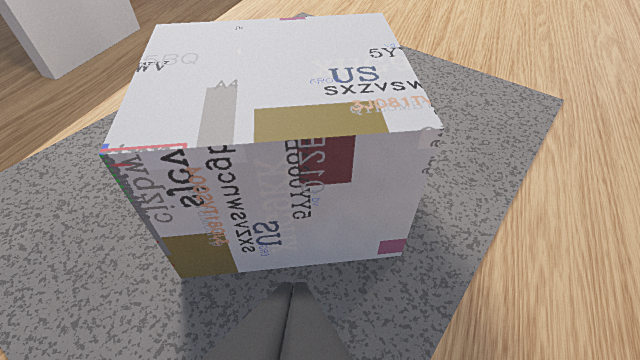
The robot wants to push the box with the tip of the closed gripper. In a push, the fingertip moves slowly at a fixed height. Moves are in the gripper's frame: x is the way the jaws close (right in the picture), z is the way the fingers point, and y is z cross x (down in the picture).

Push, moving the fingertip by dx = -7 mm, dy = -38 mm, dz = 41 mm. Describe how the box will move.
It slides along with almost no turn.

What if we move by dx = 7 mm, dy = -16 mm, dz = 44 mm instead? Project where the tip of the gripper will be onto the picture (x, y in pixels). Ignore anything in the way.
(313, 229)

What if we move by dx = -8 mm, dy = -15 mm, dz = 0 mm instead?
(272, 259)
